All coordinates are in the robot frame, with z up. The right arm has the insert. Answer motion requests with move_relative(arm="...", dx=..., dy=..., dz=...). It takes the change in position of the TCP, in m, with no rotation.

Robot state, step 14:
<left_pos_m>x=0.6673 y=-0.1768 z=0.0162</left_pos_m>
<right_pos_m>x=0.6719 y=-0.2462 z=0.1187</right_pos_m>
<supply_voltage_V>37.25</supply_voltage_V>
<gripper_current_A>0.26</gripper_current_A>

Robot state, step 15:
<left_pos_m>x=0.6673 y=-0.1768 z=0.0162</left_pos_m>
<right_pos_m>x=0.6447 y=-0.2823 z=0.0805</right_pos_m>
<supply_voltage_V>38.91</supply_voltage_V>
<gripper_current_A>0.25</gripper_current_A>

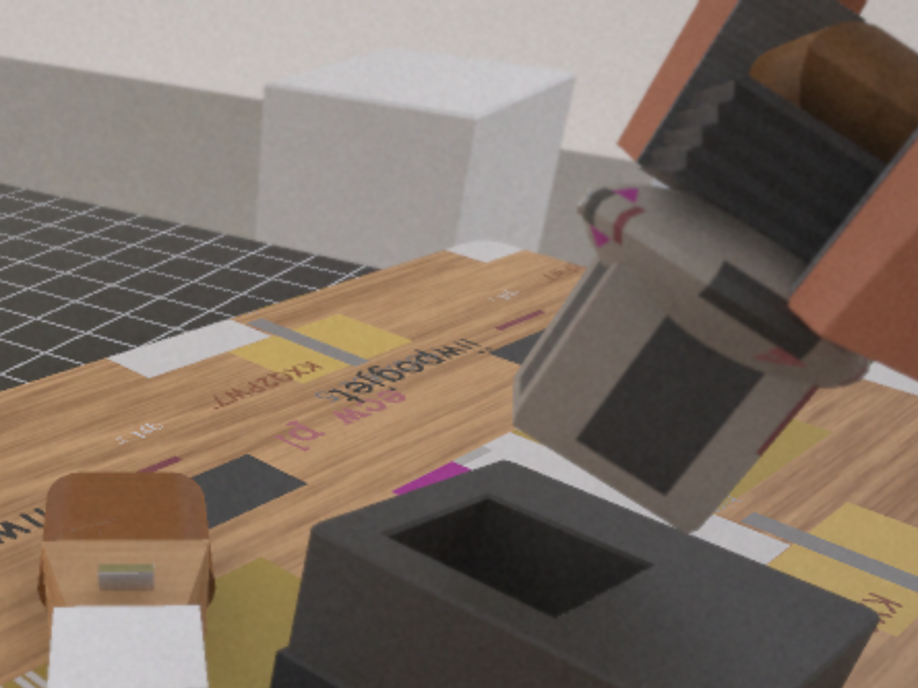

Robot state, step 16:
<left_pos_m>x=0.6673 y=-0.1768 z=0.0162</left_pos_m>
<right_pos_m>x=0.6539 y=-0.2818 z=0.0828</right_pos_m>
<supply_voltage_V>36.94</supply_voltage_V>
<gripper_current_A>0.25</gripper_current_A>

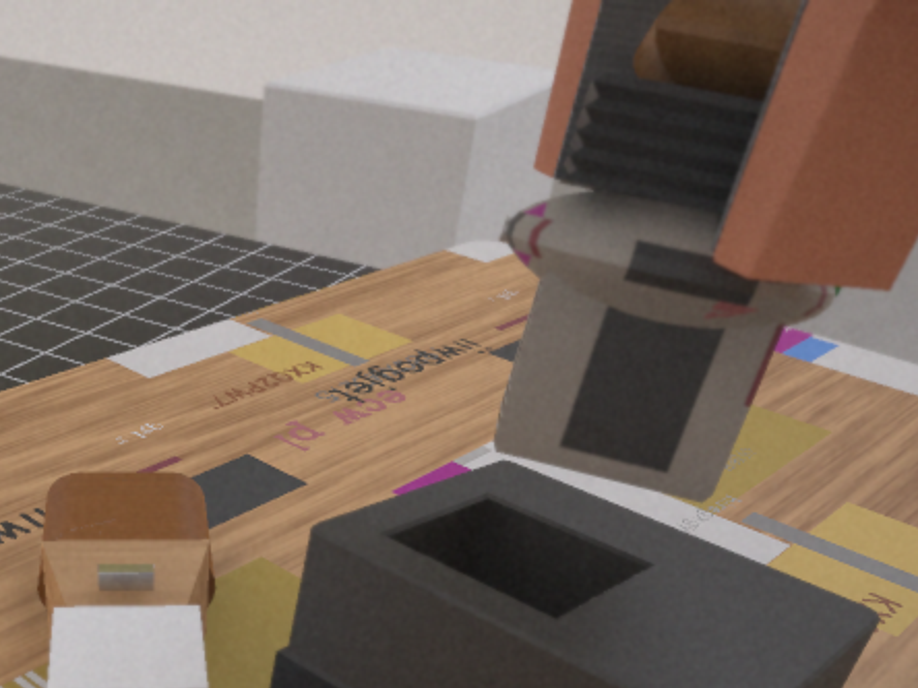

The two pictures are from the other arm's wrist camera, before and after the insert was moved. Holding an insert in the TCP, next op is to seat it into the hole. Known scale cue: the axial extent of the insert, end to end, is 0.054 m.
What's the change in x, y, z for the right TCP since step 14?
x=-0.0180 y=-0.0356 z=-0.0359
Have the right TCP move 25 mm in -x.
move_relative(arm="right", dx=-0.0250, dy=0.0000, dz=0.0000)
